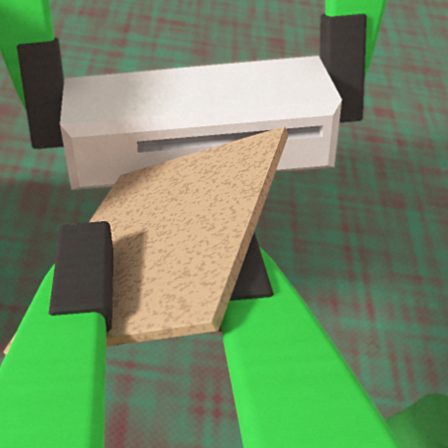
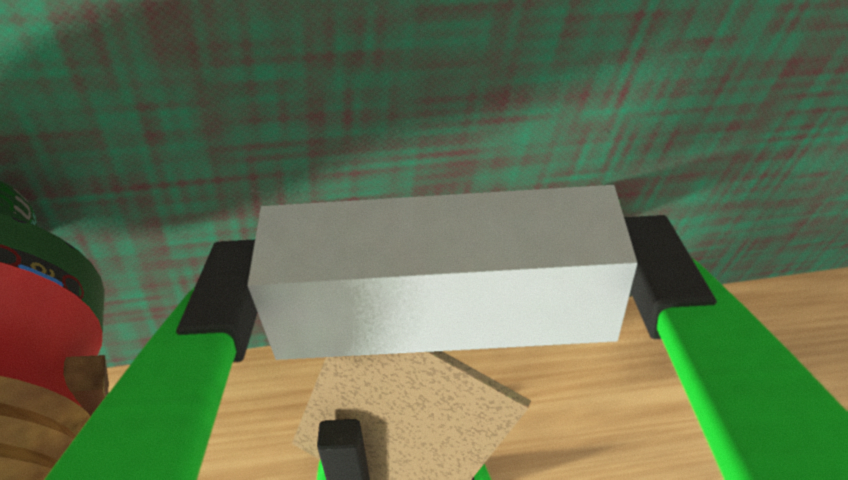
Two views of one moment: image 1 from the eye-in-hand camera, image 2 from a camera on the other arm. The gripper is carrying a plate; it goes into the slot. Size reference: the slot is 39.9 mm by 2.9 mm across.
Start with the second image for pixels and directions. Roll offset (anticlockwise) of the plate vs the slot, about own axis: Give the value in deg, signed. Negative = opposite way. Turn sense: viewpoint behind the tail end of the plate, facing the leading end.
25
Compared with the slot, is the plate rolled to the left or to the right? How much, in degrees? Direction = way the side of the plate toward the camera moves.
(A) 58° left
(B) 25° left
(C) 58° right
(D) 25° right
B
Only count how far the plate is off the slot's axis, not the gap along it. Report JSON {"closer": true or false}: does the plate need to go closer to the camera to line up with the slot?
{"closer": false}
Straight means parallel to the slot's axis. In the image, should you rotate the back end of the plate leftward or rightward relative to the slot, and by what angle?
Rightward, 21°
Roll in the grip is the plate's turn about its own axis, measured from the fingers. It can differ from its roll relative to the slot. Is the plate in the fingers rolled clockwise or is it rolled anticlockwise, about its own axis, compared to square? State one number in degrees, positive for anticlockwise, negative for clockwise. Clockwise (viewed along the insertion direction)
24
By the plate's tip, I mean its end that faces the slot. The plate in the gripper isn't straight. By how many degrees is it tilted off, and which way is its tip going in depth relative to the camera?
3°, tip away from the camera
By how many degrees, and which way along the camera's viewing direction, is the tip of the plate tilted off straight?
3° away from the camera
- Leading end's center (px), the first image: (199, 155)
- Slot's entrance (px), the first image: (229, 139)
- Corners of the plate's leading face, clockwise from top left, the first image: (120, 174), (285, 125), (289, 134), (125, 181)
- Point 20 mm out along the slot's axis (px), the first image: (243, 194)
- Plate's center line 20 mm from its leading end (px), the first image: (170, 210)
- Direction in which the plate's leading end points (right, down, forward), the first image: [0.32, -0.59, 0.74]
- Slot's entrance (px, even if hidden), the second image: (476, 327)
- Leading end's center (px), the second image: (438, 352)
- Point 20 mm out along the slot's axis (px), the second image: (476, 384)
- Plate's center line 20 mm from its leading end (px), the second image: (407, 407)
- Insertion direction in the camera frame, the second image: [-0.06, -0.67, -0.74]
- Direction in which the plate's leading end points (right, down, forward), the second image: [0.31, -0.67, -0.68]
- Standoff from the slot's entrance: 6.5 mm
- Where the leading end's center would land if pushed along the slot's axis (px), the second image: (437, 333)
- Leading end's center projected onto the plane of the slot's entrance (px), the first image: (196, 139)
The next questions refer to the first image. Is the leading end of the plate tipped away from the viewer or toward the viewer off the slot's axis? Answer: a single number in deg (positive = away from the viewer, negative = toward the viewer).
6
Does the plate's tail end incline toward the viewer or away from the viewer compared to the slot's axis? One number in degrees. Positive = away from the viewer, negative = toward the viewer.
-6
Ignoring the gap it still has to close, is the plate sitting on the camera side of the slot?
Yes
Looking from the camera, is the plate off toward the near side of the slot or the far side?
Near side
